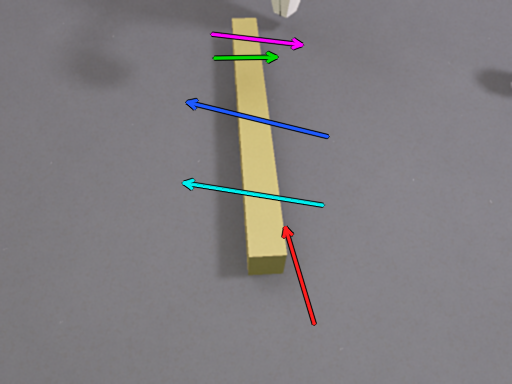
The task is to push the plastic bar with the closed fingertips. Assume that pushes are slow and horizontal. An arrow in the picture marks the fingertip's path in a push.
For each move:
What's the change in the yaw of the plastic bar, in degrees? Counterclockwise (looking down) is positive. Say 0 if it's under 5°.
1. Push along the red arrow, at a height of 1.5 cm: 0
